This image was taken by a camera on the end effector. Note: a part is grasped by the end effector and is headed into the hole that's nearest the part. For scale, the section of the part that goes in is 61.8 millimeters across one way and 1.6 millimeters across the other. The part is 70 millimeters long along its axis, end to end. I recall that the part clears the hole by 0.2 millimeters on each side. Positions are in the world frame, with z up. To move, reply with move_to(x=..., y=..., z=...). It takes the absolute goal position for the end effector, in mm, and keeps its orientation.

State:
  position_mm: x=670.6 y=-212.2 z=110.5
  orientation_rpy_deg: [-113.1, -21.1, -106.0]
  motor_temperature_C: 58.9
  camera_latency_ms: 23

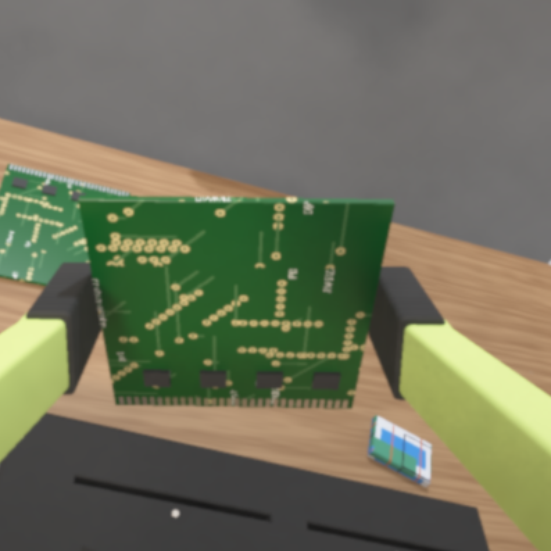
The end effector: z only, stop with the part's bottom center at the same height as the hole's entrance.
move_to(x=670.6, y=-212.2, z=62.7)
